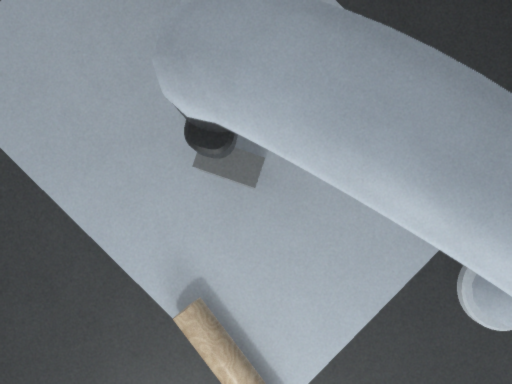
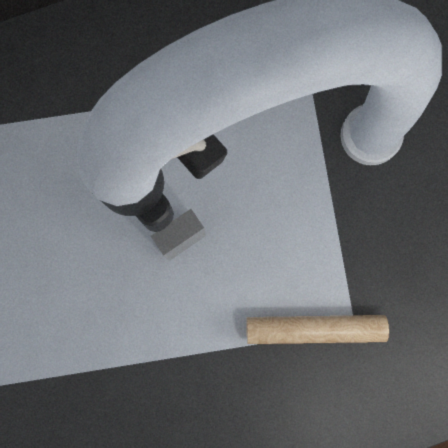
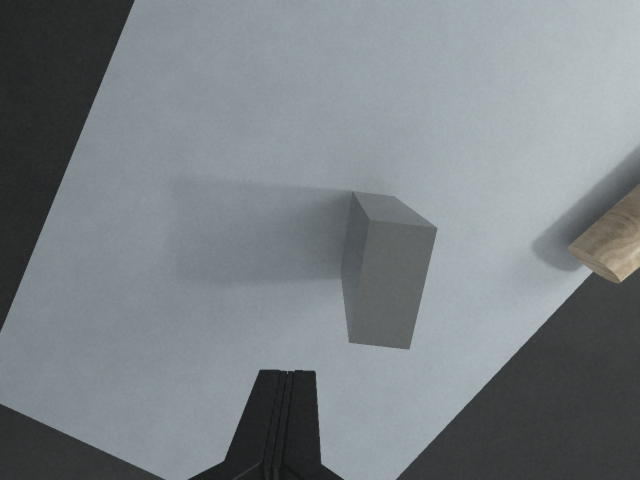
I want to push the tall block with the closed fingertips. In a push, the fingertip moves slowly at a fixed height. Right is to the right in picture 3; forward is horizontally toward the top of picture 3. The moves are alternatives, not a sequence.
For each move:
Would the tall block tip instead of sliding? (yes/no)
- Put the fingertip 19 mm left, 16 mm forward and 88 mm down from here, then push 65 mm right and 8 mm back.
yes
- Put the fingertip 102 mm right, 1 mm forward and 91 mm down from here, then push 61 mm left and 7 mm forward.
yes
